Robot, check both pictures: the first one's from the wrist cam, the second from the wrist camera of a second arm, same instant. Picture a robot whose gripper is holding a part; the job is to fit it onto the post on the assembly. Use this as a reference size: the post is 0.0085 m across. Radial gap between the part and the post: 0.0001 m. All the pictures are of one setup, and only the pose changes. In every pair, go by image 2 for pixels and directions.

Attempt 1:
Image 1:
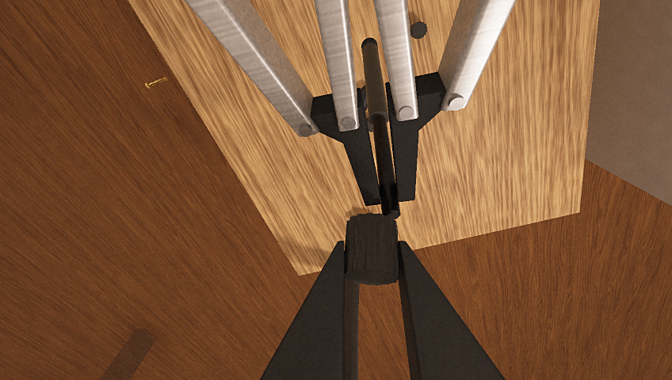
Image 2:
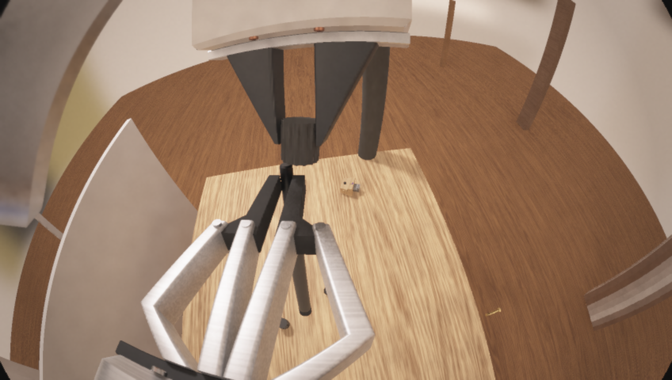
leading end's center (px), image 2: (299,159)
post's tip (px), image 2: (285,164)
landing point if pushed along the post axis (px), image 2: (300,165)
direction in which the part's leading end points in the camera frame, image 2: [-0.09, 0.89, 0.46]
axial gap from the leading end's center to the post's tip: 3.8 mm

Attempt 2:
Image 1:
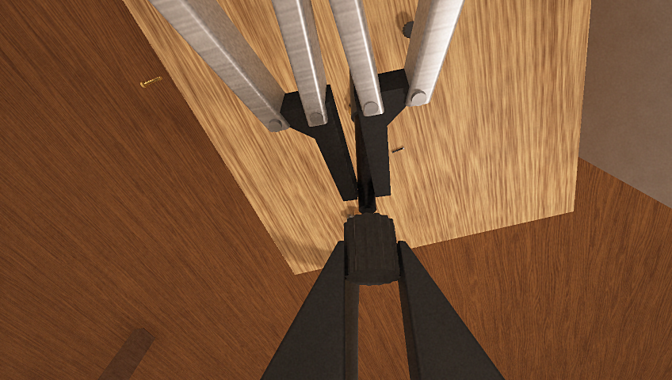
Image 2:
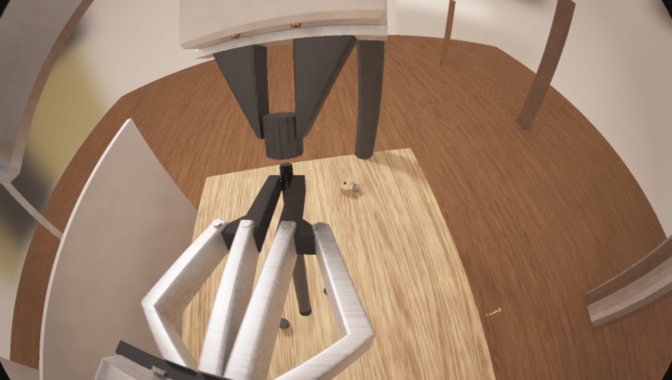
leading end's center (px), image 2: (284,153)
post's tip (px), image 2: (285,164)
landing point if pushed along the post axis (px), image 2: (285,164)
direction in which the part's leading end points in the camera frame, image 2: [0.00, 0.89, 0.46]
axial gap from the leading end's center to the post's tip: 7.0 mm

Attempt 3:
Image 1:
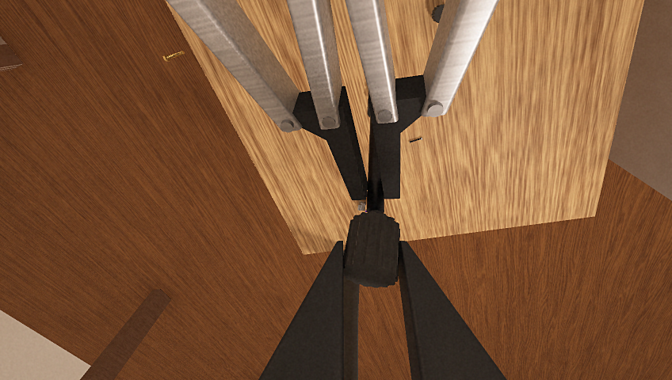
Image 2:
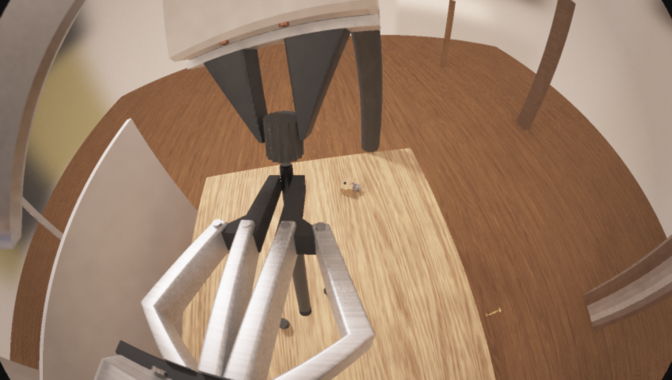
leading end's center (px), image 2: (285,153)
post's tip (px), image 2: (285,164)
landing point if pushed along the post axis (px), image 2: (286,164)
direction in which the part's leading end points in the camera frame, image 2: [-0.06, 0.79, 0.61]
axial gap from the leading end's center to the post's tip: 6.8 mm

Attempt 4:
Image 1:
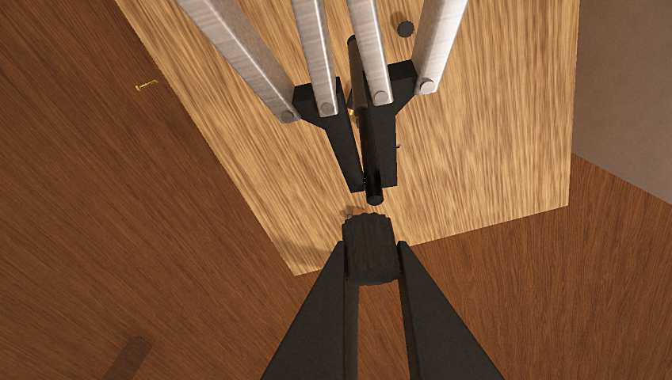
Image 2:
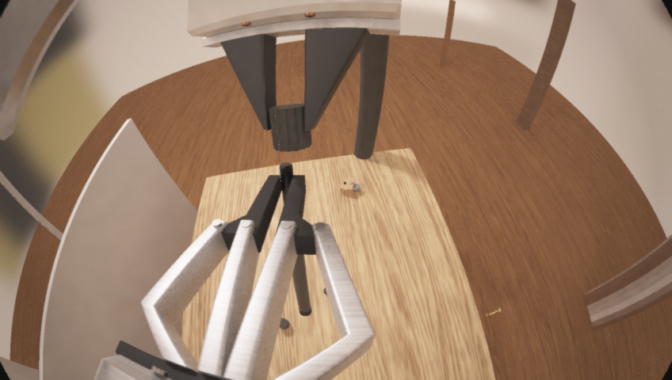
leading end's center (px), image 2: (292,145)
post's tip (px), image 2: (285,164)
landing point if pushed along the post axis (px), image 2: (294,164)
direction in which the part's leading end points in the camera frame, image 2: [0.03, 0.88, 0.46]
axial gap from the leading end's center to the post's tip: 11.9 mm

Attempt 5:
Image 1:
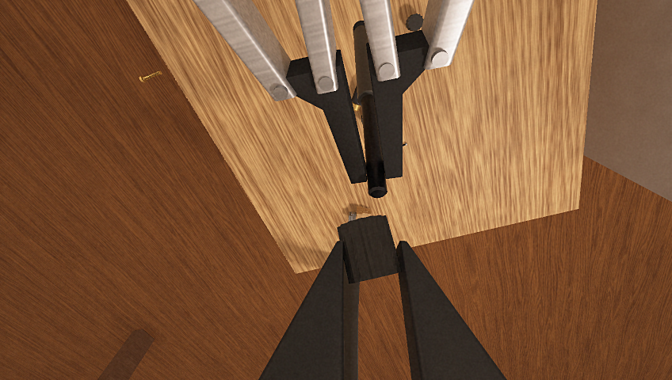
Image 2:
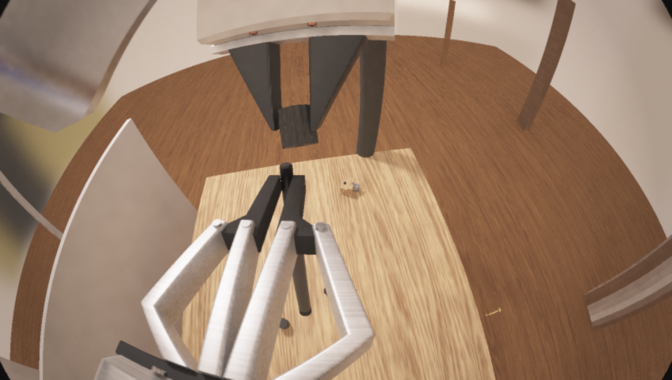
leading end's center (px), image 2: (300,145)
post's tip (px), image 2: (285,164)
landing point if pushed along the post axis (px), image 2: (301,160)
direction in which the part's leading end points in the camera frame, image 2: [0.14, 0.98, 0.15]
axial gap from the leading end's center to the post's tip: 9.6 mm
